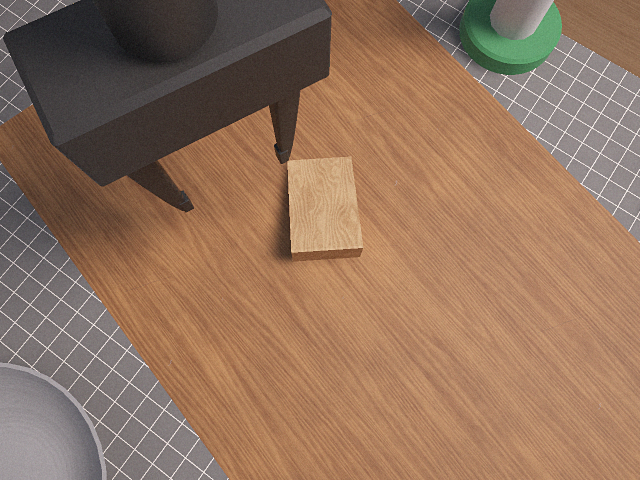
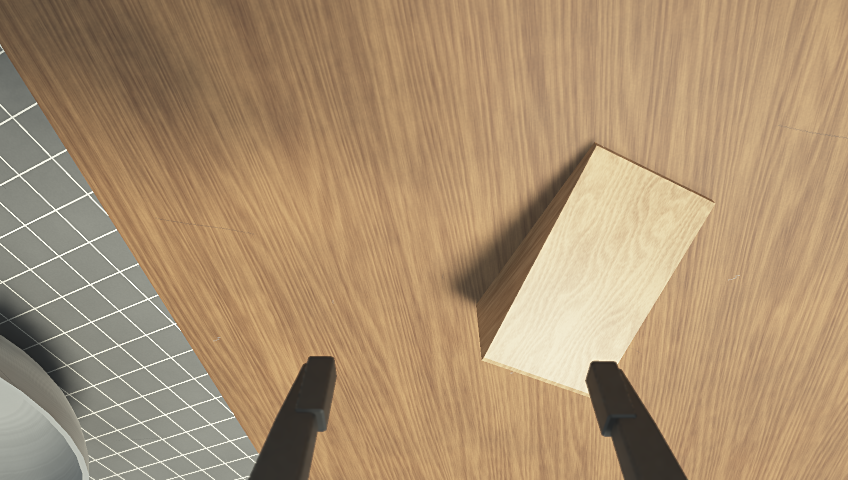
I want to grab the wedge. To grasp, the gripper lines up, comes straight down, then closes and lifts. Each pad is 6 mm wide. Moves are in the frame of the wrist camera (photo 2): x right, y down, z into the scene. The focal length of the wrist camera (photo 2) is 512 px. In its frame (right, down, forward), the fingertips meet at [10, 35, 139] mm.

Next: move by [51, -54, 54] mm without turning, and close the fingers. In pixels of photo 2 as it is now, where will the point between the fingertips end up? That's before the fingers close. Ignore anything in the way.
[586, 187]

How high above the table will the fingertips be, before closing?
7 mm

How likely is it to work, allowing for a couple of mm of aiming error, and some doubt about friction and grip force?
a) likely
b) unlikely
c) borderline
b

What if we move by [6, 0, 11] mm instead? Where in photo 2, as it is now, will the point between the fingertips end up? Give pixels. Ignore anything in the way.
[478, 358]
